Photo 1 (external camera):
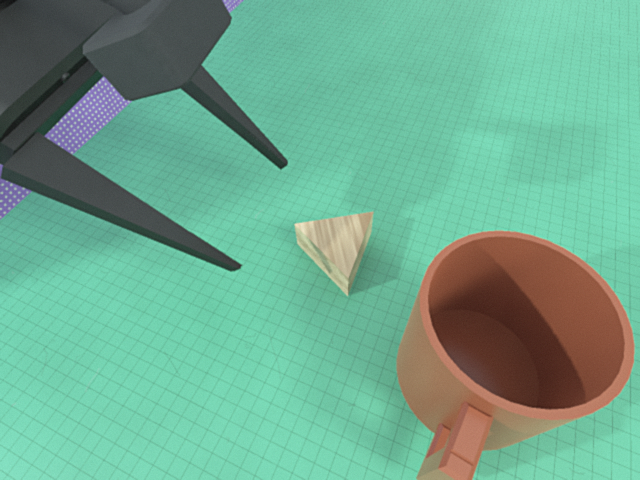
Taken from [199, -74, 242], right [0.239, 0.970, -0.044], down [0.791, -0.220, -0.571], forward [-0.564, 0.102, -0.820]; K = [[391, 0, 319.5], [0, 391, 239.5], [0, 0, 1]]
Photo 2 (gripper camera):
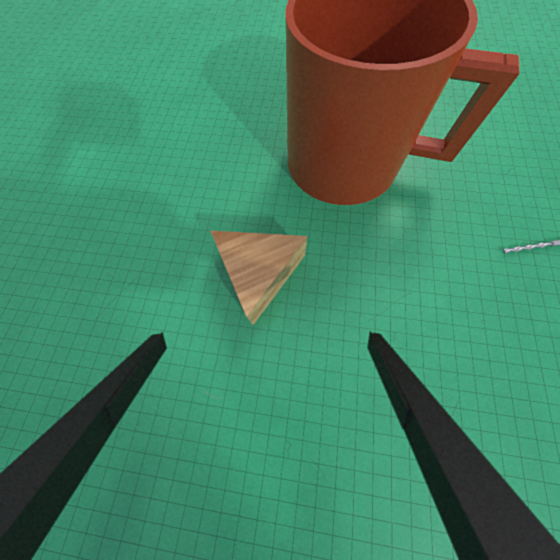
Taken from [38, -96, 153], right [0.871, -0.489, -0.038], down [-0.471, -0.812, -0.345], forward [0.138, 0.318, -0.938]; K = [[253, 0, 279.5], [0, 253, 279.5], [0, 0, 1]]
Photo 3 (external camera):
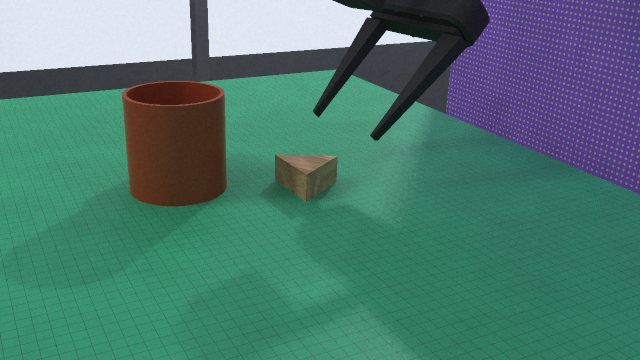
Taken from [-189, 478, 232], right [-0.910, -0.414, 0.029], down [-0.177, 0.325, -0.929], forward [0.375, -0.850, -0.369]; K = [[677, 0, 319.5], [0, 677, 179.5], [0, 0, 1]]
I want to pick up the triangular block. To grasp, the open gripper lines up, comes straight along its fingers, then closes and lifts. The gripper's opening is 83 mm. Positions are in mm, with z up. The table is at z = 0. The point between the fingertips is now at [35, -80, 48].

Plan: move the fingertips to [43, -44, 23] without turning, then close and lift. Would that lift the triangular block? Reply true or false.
false
